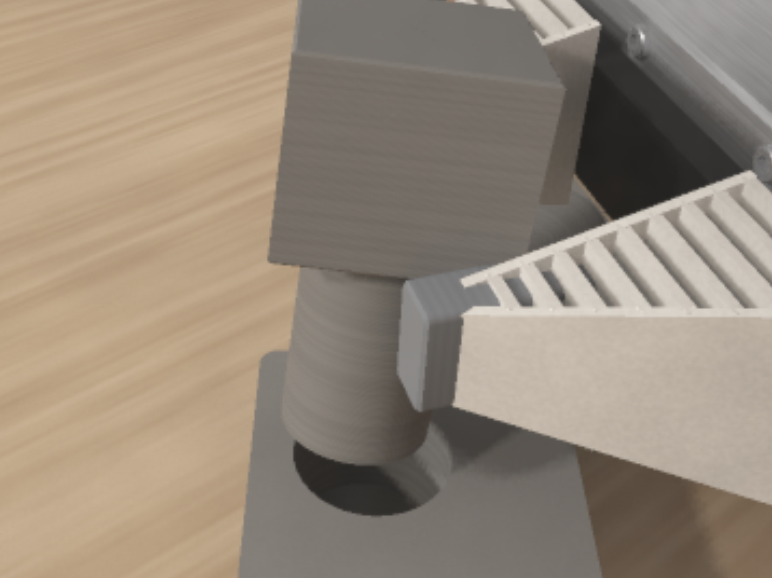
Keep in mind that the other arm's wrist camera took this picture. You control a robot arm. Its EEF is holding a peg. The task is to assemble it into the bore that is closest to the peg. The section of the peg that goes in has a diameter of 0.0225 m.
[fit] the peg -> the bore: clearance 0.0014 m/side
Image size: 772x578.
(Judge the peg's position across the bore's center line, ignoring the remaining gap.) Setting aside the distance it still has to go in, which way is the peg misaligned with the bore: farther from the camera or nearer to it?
Nearer
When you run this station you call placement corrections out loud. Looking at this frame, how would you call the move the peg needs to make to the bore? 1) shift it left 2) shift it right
2
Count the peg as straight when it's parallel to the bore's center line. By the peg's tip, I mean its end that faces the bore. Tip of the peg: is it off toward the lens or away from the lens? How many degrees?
Toward the lens, 10°
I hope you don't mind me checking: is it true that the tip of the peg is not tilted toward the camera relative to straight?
No
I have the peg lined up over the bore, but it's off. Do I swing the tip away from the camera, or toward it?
Away from the camera.
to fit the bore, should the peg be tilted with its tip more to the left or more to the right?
right
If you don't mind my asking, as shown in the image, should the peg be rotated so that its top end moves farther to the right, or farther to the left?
Its top end should move 5° farther to the left.
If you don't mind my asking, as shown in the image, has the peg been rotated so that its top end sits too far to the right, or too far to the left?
Its top end sits 5° too far to the right.
